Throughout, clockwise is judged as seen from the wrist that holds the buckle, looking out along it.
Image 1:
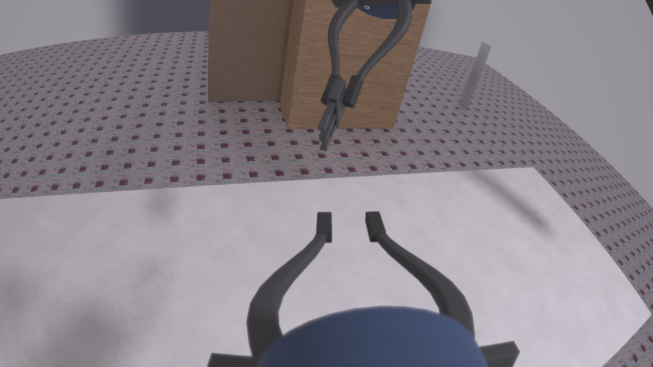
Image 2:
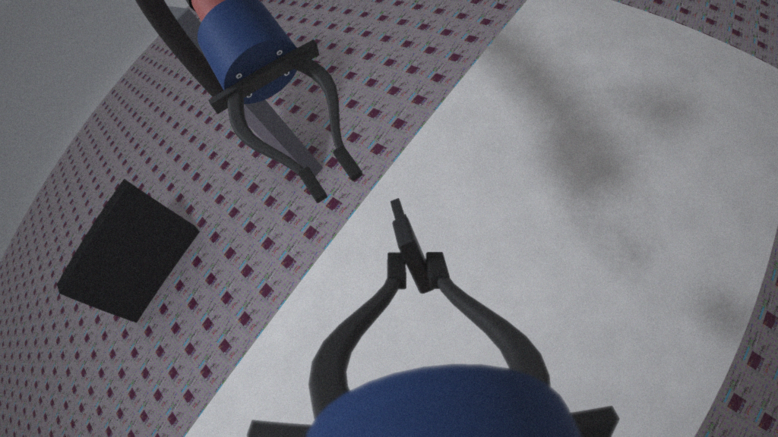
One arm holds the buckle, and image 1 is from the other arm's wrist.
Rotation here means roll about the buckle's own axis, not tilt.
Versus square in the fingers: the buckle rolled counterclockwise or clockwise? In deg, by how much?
20.4 deg counterclockwise
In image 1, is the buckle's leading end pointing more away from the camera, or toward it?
Toward
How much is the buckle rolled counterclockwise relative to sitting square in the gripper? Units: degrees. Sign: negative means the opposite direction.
20.4
